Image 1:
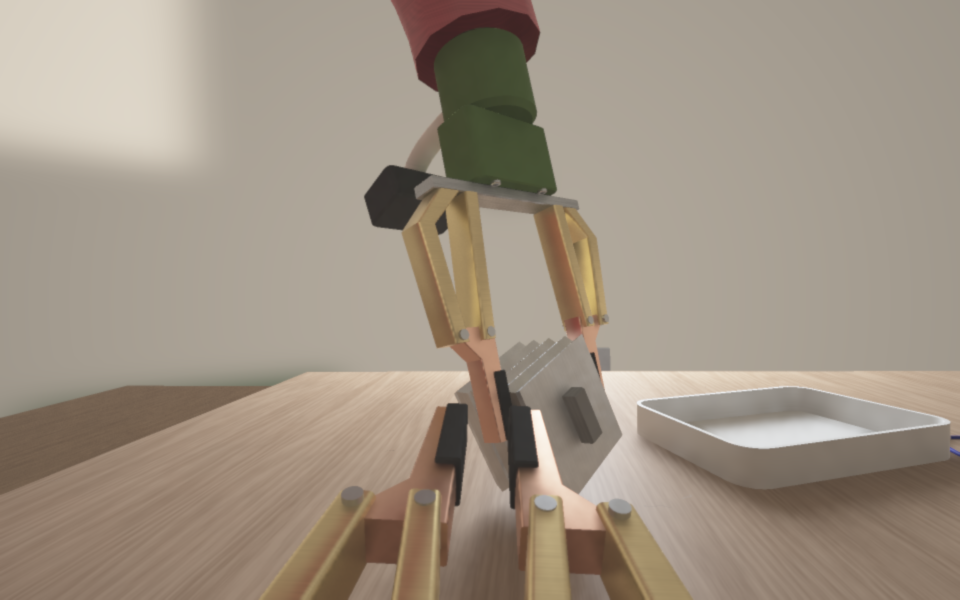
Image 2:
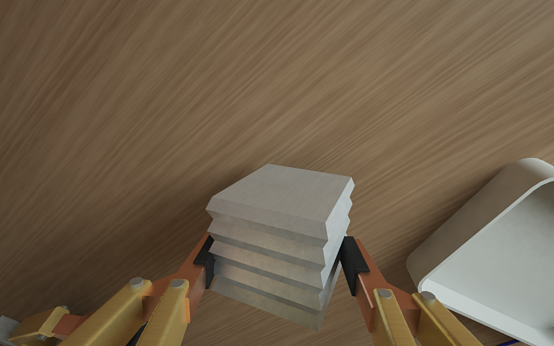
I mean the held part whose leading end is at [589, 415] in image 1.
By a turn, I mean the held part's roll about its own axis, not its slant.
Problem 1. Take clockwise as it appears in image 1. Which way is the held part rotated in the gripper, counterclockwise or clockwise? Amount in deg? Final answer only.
Counterclockwise, 22°
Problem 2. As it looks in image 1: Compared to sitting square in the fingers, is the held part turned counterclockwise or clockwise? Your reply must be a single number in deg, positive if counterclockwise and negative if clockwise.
22
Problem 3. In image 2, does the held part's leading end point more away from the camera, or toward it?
Away
